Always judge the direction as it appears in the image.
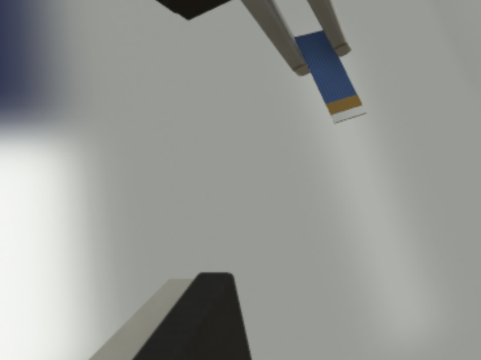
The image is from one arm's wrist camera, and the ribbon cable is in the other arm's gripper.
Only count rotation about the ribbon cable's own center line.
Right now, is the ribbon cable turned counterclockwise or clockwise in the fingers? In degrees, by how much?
19.7 degrees clockwise
